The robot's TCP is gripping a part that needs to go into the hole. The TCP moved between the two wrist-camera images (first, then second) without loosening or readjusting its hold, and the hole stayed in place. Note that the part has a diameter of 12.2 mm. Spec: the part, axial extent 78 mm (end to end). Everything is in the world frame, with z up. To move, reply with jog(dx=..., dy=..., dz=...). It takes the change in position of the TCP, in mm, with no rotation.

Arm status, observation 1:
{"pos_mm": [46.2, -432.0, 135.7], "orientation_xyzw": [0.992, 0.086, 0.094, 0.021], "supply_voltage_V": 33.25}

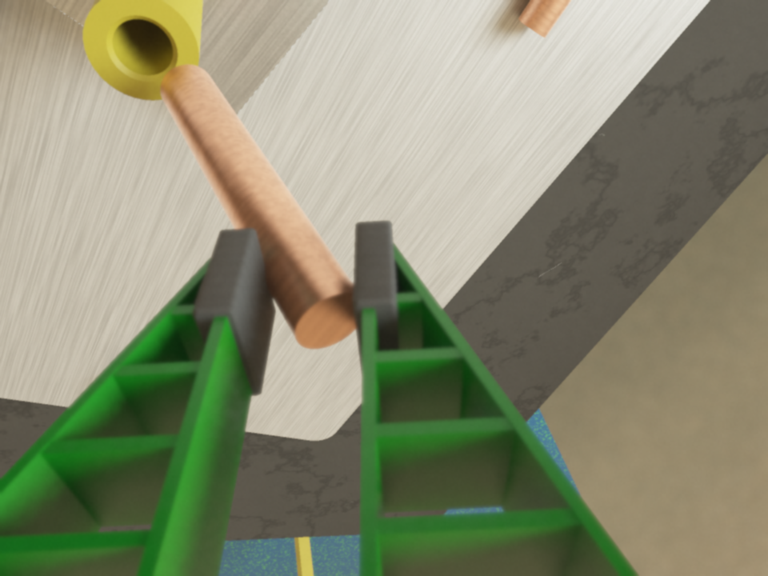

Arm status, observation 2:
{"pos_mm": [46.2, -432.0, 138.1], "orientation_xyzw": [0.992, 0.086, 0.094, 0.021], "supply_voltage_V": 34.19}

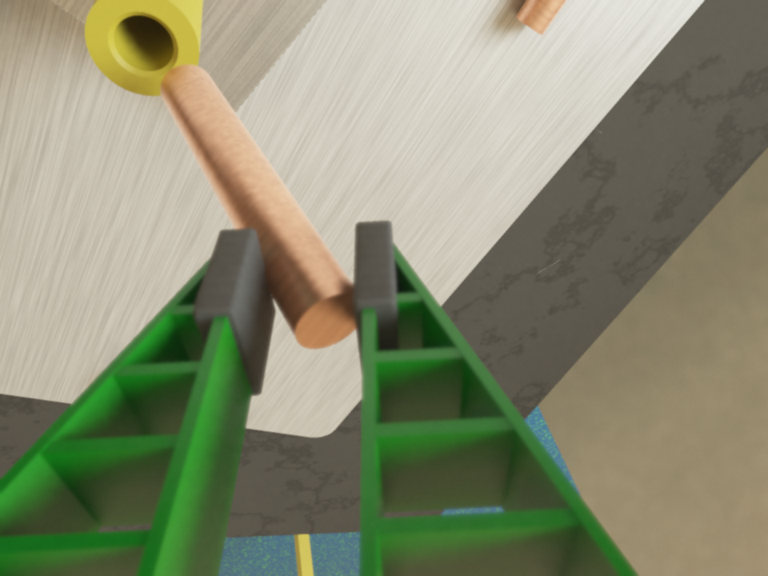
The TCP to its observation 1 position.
jog(dx=0.0, dy=0.0, dz=-2.4)
